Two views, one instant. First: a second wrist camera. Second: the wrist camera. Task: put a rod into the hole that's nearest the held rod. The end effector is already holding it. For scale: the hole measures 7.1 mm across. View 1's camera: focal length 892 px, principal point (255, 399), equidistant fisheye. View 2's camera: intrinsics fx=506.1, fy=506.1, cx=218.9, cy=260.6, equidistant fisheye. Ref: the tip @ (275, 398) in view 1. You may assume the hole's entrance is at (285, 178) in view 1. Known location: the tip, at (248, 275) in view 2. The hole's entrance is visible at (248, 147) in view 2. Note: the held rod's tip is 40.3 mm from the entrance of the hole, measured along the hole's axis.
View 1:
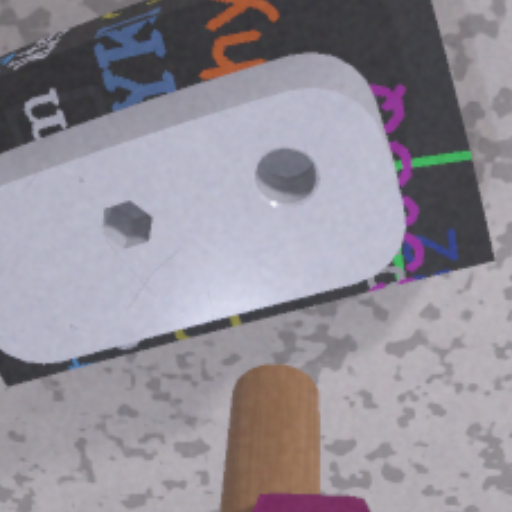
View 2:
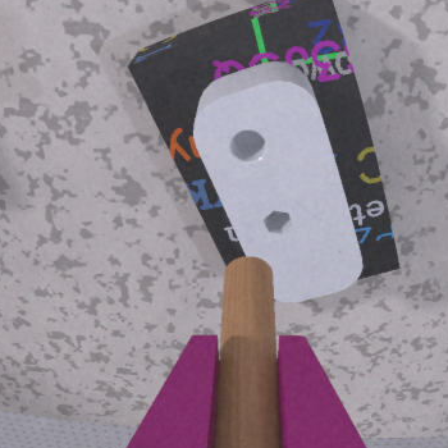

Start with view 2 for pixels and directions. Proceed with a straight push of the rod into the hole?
Yes. It's lined up and straight, so push it straight in.
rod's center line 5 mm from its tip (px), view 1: (273, 441)
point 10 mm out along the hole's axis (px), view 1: (283, 217)
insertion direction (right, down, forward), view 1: [0.05, -0.63, 0.77]
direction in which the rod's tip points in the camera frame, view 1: [0.05, -0.63, 0.77]
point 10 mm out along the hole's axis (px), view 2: (248, 170)
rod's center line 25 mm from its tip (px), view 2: (247, 428)
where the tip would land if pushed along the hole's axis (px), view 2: (248, 147)
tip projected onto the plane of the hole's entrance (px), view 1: (285, 178)
